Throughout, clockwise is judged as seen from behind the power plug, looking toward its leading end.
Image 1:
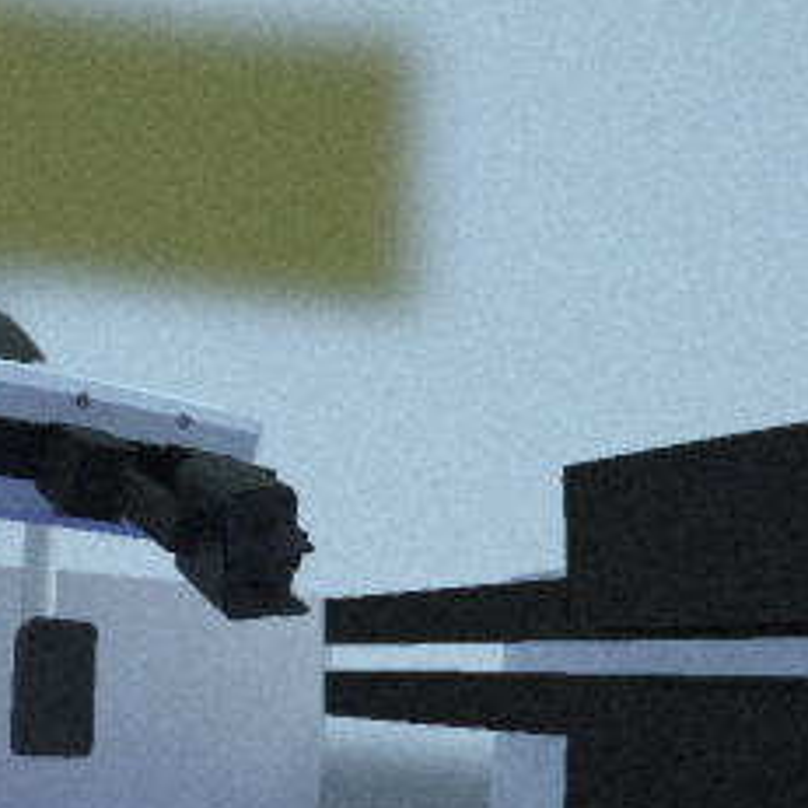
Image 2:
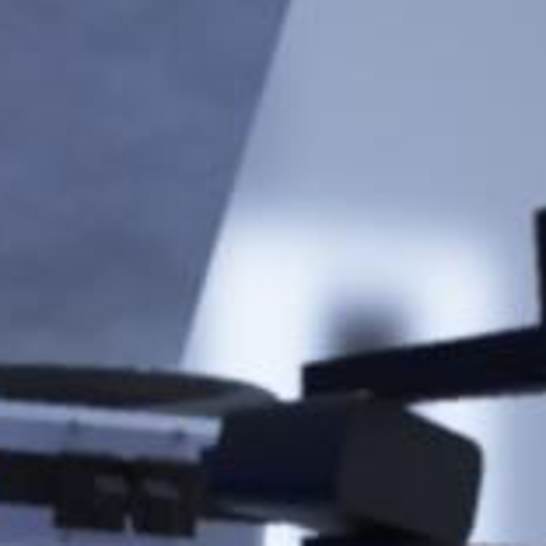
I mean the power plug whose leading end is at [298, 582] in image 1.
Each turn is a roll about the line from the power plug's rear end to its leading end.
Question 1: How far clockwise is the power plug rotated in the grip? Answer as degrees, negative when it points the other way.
14

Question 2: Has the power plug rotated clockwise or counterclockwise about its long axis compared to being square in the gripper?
clockwise
